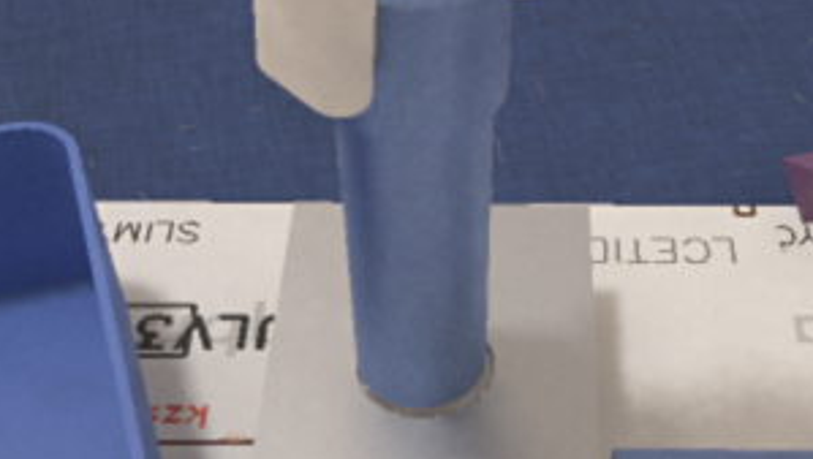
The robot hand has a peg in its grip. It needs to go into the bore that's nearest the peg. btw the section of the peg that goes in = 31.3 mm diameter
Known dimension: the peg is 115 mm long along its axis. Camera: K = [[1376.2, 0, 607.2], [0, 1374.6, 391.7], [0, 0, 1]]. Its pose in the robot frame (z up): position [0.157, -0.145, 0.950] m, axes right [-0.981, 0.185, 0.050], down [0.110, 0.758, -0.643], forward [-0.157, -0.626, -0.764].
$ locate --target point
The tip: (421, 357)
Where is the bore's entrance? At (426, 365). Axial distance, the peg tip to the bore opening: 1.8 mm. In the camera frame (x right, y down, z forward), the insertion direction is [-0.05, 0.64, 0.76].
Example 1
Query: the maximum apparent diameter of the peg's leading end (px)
129 px

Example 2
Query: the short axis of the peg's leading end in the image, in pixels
98 px

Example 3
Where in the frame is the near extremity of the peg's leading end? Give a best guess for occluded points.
(425, 408)

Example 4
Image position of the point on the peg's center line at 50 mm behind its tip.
(417, 208)

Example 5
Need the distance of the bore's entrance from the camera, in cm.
33.8 cm

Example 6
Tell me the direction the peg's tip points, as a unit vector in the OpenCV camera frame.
[-0.09, 0.62, 0.78]

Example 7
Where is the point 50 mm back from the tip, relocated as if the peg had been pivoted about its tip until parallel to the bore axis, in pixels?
(409, 203)

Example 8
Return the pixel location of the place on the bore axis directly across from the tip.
(425, 360)

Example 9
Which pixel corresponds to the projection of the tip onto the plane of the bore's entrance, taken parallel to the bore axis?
(422, 362)

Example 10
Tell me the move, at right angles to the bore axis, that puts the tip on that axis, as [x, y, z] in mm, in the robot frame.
[-0.9, 1.1, 0.0]

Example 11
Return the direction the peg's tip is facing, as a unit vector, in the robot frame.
[0.03, -0.03, -1.00]

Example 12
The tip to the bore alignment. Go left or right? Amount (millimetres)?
Right, 0.9 mm

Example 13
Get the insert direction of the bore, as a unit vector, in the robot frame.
[0.00, 0.00, -1.00]

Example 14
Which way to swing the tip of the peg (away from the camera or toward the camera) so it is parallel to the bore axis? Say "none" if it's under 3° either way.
none

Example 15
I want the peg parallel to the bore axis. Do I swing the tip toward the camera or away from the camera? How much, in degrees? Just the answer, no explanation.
Toward, 2°

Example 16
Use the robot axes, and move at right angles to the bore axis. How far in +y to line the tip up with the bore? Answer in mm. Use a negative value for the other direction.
1.1
